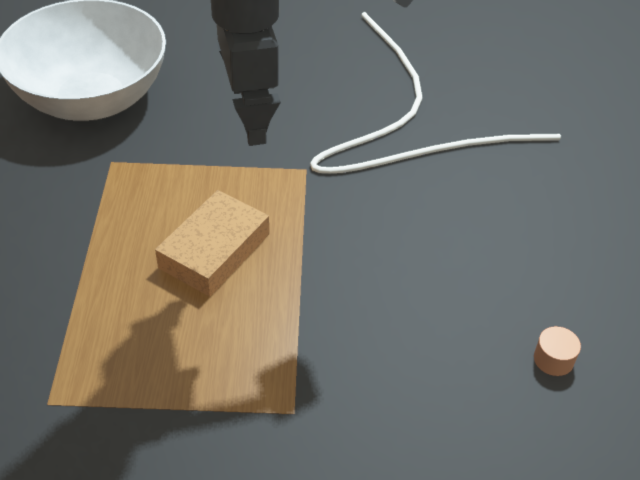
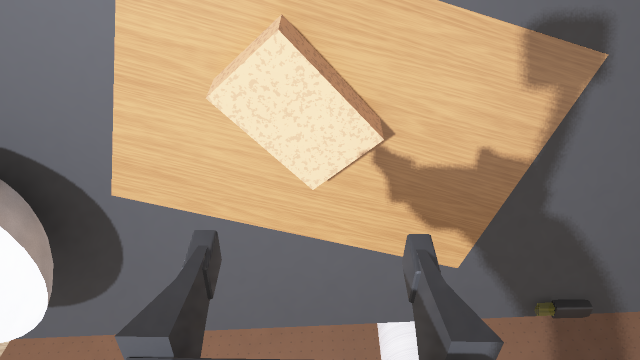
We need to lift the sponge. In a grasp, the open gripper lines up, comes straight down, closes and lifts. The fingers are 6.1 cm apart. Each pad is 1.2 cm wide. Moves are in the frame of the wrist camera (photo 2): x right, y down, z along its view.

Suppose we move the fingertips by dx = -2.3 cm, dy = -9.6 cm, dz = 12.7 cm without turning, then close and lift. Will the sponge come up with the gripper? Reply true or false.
false

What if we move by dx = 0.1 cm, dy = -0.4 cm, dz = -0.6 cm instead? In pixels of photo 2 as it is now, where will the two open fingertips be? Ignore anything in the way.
(219, 234) and (411, 237)

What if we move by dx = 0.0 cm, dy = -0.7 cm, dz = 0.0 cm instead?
(220, 224) and (404, 228)

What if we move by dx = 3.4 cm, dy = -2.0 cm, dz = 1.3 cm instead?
(322, 184) and (491, 187)

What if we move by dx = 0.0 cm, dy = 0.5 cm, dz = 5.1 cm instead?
(245, 240) and (383, 243)
